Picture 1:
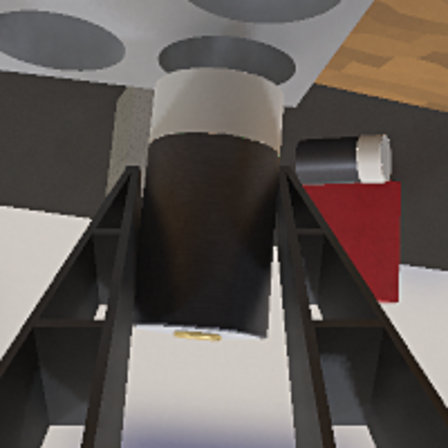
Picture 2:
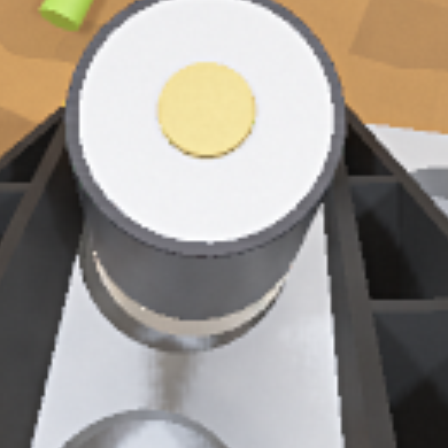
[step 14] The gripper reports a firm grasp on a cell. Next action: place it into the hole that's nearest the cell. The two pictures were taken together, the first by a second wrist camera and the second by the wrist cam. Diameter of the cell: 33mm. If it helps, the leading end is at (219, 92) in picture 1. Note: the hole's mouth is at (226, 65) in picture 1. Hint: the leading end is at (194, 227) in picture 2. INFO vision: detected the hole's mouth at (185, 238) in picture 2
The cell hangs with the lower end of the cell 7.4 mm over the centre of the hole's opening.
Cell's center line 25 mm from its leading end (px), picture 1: (211, 186)
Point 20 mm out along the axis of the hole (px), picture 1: (220, 139)
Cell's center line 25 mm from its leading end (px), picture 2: (198, 188)
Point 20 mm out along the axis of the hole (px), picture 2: (187, 209)
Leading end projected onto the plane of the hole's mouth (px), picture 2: (193, 237)
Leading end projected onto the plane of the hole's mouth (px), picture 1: (221, 65)
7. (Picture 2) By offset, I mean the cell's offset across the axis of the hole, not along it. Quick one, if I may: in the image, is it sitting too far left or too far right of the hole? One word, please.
right
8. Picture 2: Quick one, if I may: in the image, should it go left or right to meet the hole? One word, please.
left
